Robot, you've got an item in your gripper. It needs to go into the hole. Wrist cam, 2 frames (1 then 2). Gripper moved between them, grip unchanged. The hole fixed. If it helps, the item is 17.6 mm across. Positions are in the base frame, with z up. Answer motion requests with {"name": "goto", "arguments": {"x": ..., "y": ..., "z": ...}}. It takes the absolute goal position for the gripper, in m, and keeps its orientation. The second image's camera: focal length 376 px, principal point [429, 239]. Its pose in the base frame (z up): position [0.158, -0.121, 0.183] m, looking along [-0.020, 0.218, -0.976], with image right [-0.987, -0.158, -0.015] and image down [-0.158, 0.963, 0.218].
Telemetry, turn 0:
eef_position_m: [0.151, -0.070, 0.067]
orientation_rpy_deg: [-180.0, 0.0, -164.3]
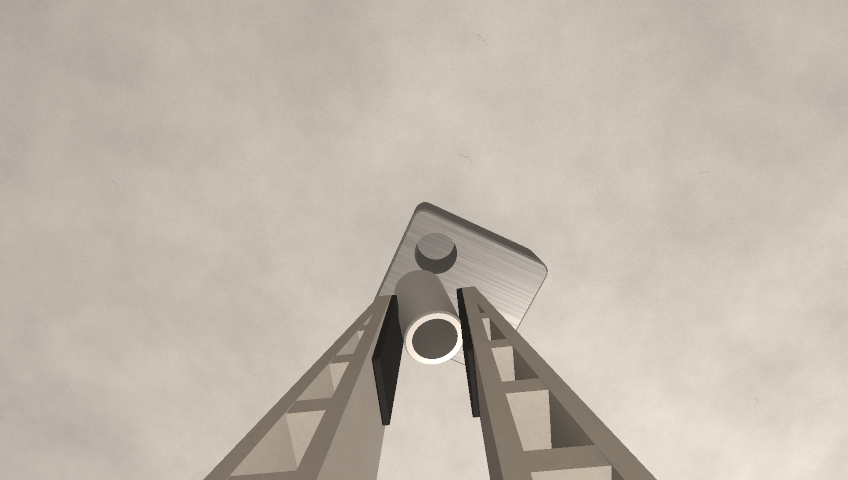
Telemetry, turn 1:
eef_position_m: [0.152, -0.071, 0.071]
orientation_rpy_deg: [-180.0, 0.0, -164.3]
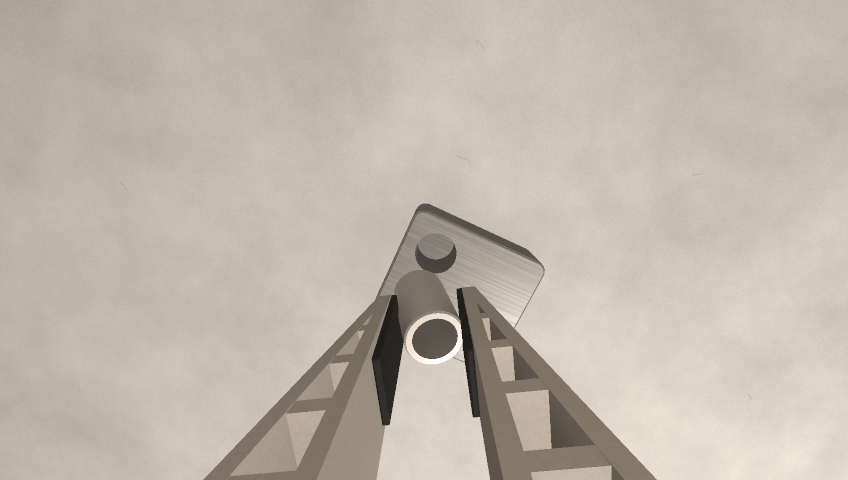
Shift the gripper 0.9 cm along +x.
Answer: {"name": "goto", "arguments": {"x": 0.161, "y": -0.071, "z": 0.071}}

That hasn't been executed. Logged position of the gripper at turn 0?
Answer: [0.151, -0.070, 0.067]
